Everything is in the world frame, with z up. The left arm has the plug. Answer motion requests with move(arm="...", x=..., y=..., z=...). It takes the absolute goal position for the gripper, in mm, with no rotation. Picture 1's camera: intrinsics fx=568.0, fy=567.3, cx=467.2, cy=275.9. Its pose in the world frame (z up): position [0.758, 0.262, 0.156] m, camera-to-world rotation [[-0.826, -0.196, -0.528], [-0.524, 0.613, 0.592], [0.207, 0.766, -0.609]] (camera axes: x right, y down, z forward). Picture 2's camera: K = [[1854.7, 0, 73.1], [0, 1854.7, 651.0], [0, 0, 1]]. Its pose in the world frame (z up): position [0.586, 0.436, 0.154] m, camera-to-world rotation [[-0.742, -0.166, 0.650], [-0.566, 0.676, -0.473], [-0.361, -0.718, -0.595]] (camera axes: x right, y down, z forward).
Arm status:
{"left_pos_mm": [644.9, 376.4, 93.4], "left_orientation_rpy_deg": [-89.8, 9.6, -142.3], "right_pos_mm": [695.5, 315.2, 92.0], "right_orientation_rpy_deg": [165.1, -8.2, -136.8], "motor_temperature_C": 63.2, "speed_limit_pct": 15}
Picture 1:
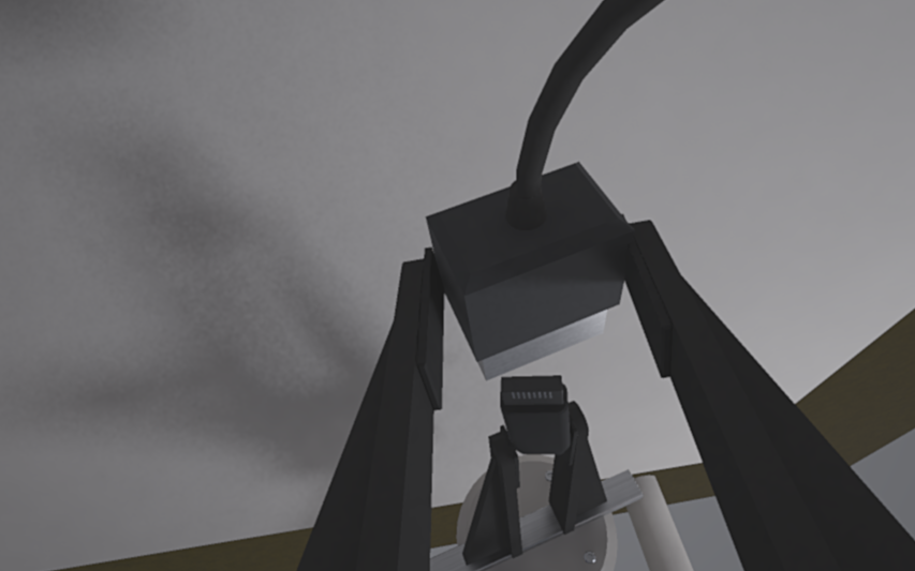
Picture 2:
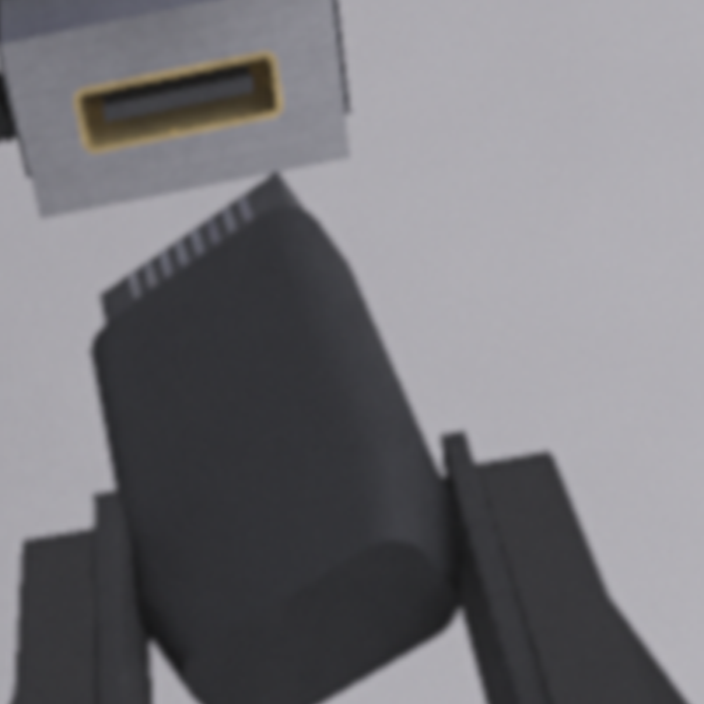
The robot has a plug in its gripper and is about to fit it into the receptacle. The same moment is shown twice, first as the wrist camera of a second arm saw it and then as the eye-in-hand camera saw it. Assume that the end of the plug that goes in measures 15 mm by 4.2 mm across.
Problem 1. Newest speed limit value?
15%

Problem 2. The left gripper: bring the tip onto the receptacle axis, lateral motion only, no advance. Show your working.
Now at [644.9, 376.4, 93.4]
Move by [0.0, 0.0, -0.1]
x: 644.9 + 0.0 = 644.9
y: 376.4 + 0.0 = 376.4
z: 93.4 - 0.1 = 93.3
=> move(arm="left", x=644.9, y=376.4, z=93.3)
